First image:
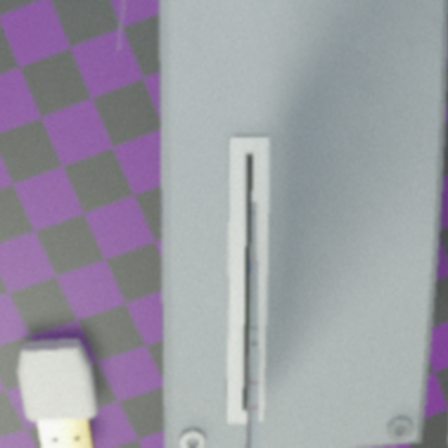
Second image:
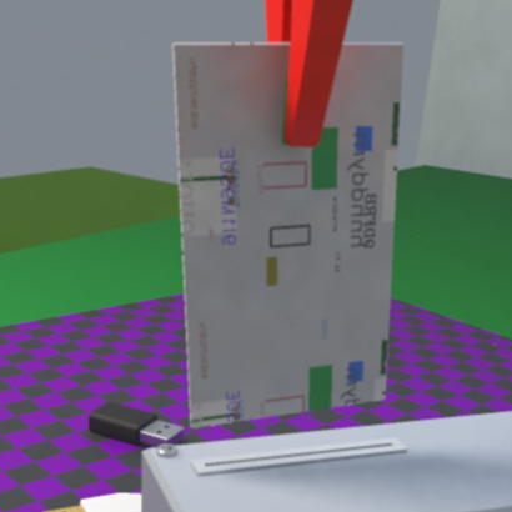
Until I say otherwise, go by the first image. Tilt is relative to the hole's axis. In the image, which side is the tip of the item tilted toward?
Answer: Right
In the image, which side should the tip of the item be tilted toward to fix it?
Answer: Left
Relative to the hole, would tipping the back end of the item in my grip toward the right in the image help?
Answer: Yes
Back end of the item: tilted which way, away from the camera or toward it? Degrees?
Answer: Away from the camera, 2°
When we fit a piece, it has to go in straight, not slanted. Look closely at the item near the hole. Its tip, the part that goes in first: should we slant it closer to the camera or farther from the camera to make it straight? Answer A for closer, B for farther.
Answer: B
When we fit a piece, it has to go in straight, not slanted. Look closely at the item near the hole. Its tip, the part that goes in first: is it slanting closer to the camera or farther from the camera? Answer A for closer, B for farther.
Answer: A
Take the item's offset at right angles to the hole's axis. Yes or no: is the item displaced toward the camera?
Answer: No
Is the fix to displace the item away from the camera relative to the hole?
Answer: No
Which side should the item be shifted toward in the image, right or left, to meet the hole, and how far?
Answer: Right, 1.2 mm
